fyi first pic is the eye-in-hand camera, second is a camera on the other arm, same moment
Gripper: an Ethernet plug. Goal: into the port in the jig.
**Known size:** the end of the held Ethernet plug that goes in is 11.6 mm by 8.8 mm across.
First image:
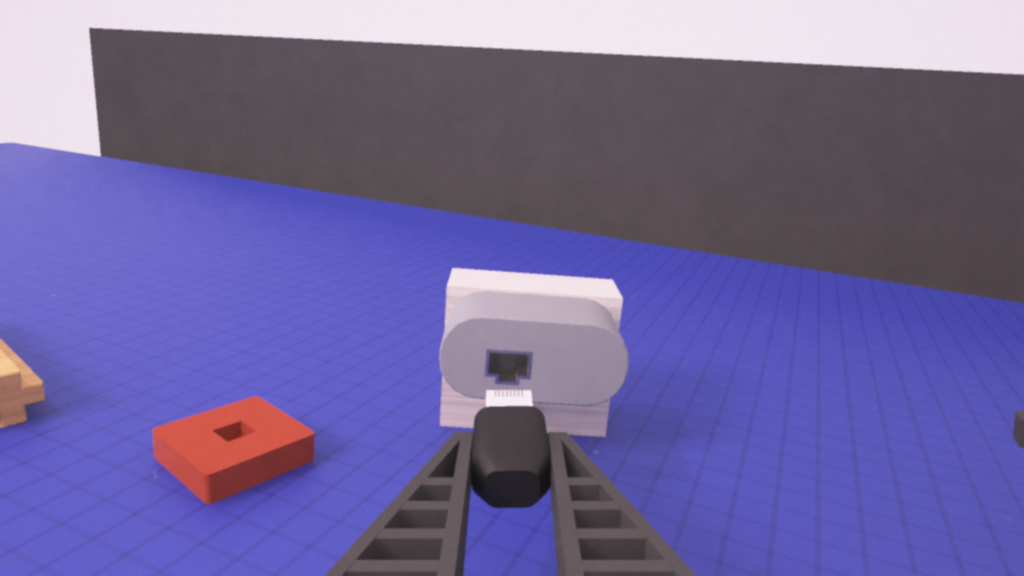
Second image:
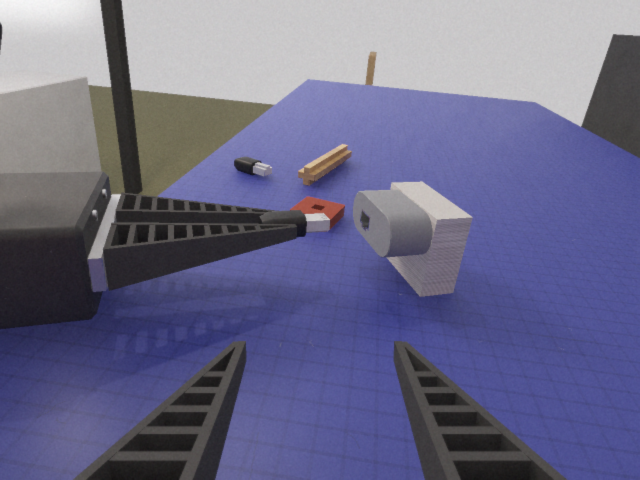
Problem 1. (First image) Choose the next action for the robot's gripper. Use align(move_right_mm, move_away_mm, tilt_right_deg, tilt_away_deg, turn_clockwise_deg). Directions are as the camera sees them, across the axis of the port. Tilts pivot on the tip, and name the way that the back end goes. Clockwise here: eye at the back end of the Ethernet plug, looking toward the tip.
align(-0.1, 0.0, -1, 0, 4)
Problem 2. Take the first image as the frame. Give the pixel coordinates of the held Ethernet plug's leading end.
(508, 401)
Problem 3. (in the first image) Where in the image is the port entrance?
(508, 364)
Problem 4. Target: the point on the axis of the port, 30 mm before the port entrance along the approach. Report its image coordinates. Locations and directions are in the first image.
(508, 410)
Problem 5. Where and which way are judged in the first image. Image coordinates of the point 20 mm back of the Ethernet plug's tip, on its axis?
(510, 439)
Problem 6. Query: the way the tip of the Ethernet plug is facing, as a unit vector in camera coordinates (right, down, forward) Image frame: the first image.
[-0.02, -0.27, 0.96]
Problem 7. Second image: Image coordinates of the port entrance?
(364, 219)
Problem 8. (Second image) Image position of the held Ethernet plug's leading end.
(326, 221)
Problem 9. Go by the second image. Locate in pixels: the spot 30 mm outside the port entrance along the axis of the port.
(318, 222)
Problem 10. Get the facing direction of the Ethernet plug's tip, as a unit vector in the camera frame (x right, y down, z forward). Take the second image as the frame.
[0.95, -0.07, 0.31]
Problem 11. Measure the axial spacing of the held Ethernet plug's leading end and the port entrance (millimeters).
24.9
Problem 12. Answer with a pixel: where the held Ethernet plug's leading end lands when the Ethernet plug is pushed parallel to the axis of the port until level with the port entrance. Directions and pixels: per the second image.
(365, 219)
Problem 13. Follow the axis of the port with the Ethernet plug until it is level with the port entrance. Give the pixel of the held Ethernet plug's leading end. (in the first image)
(508, 364)
